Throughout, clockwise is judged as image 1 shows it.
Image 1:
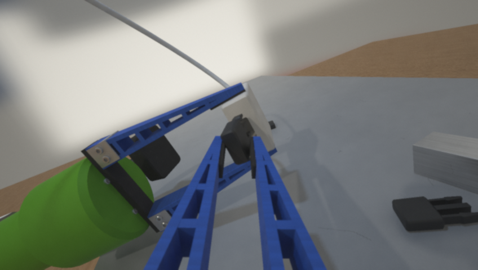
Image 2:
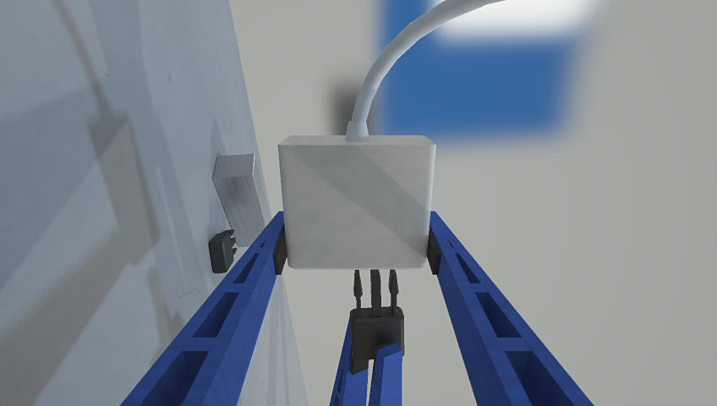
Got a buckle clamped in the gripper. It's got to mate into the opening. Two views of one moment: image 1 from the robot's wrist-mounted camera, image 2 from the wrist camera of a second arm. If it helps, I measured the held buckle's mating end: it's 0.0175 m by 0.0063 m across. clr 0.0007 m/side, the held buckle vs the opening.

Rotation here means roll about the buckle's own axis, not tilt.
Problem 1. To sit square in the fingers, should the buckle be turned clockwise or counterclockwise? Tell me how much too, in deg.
Clockwise, 27°
